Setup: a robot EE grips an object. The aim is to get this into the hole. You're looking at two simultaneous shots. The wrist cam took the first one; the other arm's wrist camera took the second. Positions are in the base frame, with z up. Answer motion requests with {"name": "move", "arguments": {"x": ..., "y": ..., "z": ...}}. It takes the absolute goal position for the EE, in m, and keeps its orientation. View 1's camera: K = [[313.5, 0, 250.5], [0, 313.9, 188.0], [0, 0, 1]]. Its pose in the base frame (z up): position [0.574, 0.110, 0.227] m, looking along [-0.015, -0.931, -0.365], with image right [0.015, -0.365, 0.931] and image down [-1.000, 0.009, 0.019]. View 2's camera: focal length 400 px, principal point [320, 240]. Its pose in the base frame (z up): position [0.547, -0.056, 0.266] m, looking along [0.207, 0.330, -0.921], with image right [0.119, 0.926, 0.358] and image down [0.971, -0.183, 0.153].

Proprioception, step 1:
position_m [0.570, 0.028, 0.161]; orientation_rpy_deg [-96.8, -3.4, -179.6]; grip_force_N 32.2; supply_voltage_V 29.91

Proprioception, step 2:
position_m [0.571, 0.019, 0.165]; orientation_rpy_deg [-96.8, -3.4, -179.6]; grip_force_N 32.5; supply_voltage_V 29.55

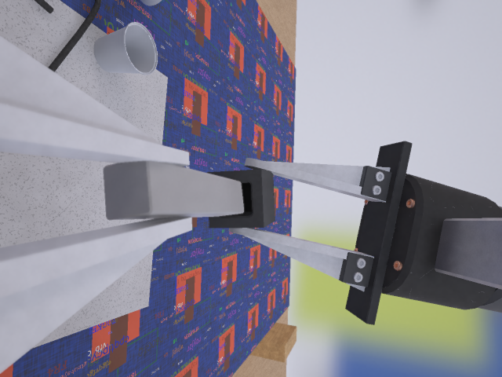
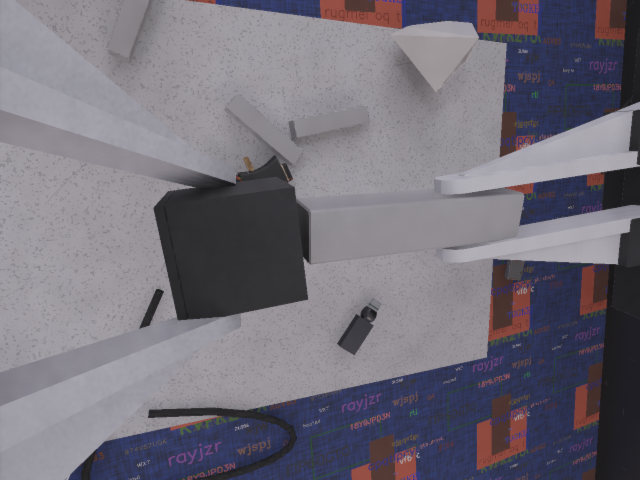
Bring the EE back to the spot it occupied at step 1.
{"name": "move", "arguments": {"x": 0.570, "y": 0.028, "z": 0.161}}
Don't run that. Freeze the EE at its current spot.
{"name": "move", "arguments": {"x": 0.571, "y": 0.019, "z": 0.165}}
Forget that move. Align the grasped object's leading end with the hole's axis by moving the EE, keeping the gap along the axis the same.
{"name": "move", "arguments": {"x": 0.571, "y": 0.019, "z": 0.167}}
